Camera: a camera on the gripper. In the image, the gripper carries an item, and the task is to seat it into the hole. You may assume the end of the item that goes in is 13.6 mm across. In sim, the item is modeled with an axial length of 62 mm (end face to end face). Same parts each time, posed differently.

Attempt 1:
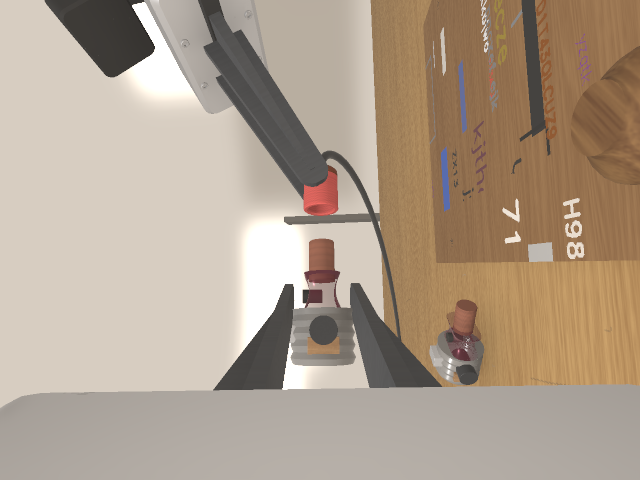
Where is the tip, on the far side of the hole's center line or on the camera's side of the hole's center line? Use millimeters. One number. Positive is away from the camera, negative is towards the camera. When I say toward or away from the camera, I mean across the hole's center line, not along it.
0
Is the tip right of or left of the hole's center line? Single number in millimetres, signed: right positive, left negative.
0
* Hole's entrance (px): [321, 210]
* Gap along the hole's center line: 18 mm

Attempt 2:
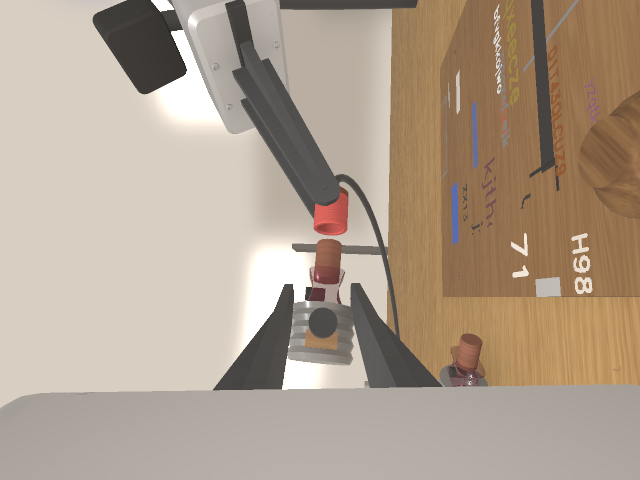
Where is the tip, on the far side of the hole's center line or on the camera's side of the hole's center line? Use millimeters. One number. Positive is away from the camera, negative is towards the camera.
-2
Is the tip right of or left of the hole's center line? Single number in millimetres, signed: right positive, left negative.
0
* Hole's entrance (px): [330, 229]
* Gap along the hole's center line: 9 mm

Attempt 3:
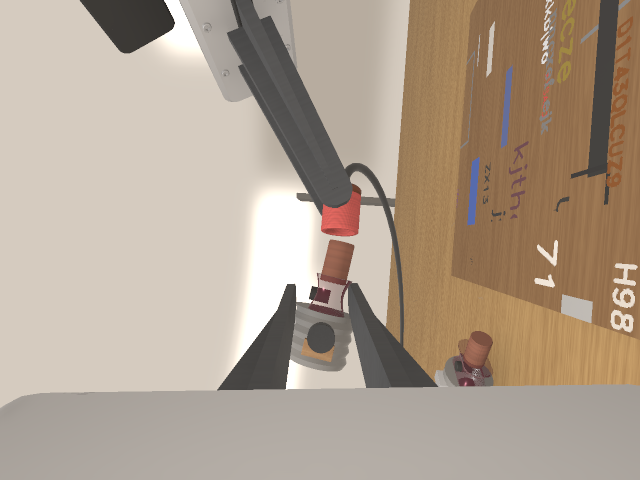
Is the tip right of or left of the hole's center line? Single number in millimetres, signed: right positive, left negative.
2
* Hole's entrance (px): [339, 232]
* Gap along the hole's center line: 4 mm

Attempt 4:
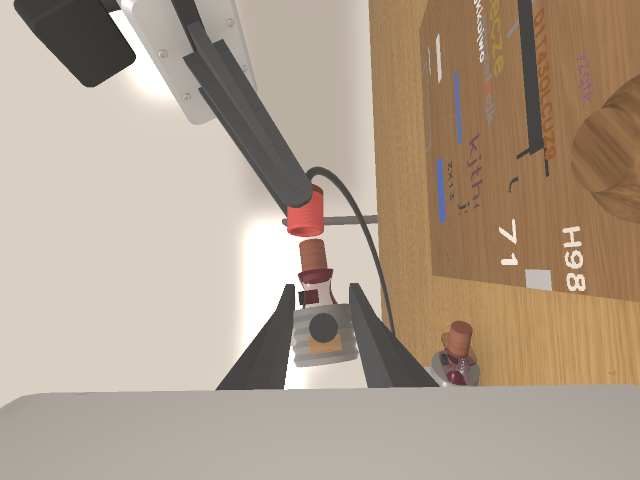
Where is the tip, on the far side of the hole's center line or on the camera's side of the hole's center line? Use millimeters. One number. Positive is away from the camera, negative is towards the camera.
8
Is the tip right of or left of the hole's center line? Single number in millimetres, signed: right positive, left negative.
3
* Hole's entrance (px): [305, 232]
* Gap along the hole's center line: 4 mm

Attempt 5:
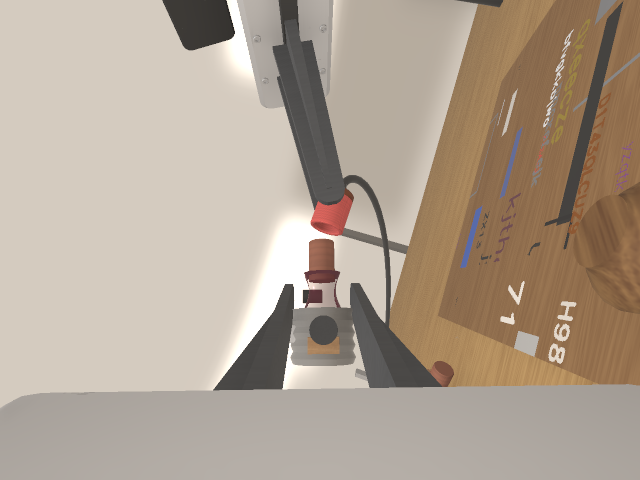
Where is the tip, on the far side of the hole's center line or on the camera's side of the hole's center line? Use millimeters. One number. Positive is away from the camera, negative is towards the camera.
-5
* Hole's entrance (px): [326, 228]
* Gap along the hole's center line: 10 mm
